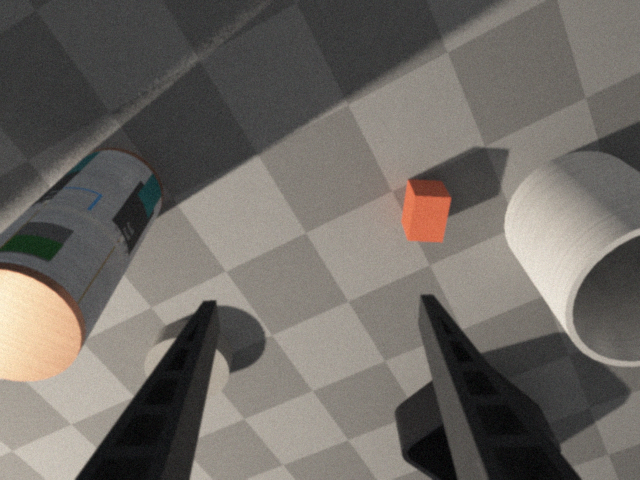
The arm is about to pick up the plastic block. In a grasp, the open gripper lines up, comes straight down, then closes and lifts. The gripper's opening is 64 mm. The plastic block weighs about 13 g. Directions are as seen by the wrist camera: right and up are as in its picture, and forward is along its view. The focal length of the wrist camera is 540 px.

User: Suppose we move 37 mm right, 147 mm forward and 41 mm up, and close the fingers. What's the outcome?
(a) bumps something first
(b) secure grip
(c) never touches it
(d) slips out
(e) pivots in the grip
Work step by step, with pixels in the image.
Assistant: Open fingertips: [328, 211] and [436, 208]
Their height above the table: 12 mm
Way in: a finger hits the plastic block at [448, 208].
Answer: a

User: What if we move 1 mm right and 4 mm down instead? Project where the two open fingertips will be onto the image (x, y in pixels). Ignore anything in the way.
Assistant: [222, 327] and [423, 321]

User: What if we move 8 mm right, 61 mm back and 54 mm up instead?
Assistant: [201, 93] and [512, 85]

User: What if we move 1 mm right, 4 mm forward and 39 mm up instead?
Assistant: [224, 194] and [420, 189]

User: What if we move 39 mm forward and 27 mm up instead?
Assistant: [237, 231] and [400, 227]

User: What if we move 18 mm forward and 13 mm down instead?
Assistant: [228, 345] and [409, 340]

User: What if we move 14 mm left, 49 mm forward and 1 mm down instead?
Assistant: [206, 301] and [362, 296]
